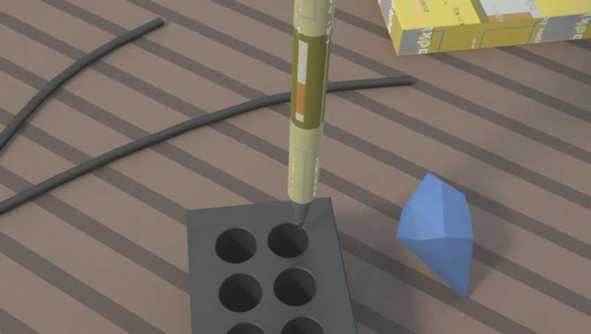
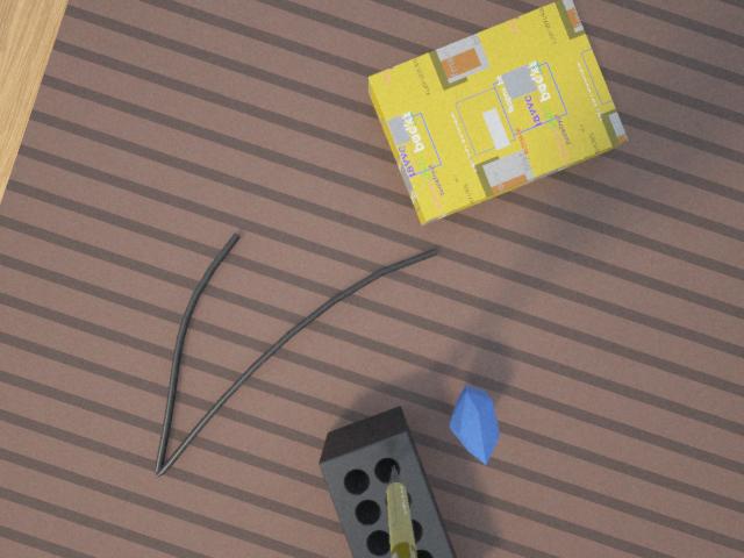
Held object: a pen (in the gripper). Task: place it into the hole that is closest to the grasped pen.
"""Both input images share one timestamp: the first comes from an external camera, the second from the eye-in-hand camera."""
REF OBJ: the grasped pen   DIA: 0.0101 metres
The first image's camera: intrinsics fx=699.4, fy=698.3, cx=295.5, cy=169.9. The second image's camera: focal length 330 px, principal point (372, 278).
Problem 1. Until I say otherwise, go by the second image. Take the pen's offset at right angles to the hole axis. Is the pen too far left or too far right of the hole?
right

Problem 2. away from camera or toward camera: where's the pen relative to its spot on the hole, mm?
toward camera, 3.9 mm
